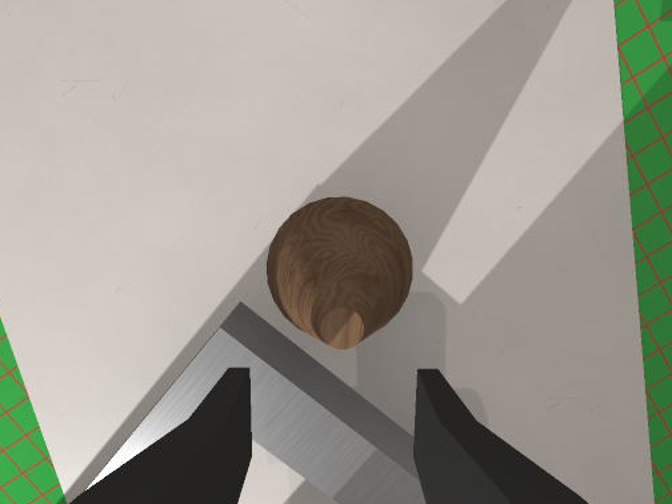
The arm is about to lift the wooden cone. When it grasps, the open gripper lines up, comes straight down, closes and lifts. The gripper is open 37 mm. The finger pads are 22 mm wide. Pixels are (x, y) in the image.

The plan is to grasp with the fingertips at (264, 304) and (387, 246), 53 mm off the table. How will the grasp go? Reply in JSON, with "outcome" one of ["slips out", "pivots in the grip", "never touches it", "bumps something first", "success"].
{"outcome": "success"}
